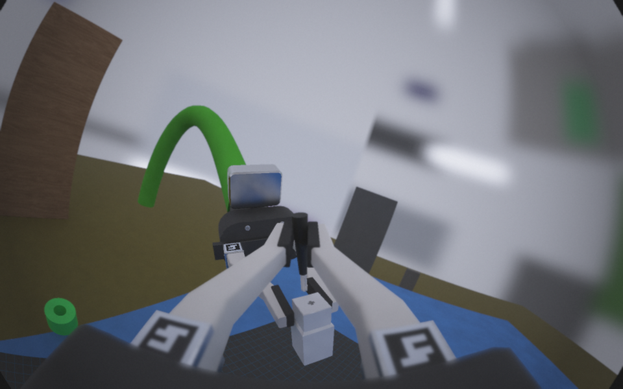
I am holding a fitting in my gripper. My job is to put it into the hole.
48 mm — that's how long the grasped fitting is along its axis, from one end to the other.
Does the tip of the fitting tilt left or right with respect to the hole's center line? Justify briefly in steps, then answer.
Tip at [304, 290]
30 mm back along its center line: [301, 246]
If it were straight, that would be at [303, 245]
The difference has a component of 1.6 px left
At about 1.81 px/mm, that's 1.6 / 1.81 = 0.9 mm
Its back end leans asin(0.9 / 30) = 2° that way, so its tip points right
So: right
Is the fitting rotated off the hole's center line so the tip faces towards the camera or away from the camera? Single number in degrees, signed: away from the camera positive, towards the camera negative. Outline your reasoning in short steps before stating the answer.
If it were straight, the fitting would be seen about 56° from end-on
It's seen about 54° from end-on
Its back end leans 56 - 54 = 2° towards the camera, so its tip points away from the camera
So: 2
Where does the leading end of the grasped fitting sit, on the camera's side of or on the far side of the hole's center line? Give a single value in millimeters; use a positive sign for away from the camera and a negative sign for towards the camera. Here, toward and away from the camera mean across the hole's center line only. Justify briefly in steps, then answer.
Tip at [304, 290], hole at [311, 302]
Gap along the axis ≈ 3.1 mm
Pushed straight in, it lands at [304, 294]
Its miss has a component of 8.9 px away from the camera
Scale that way ≈ 0.96 px/mm
Offset = 8.9 / 0.96 = 9.3 mm
So: 9.3
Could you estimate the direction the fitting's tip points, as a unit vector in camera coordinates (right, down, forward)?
[0.04, 0.98, 0.19]
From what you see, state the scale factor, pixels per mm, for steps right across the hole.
1.7
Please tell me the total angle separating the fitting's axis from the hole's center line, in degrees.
3
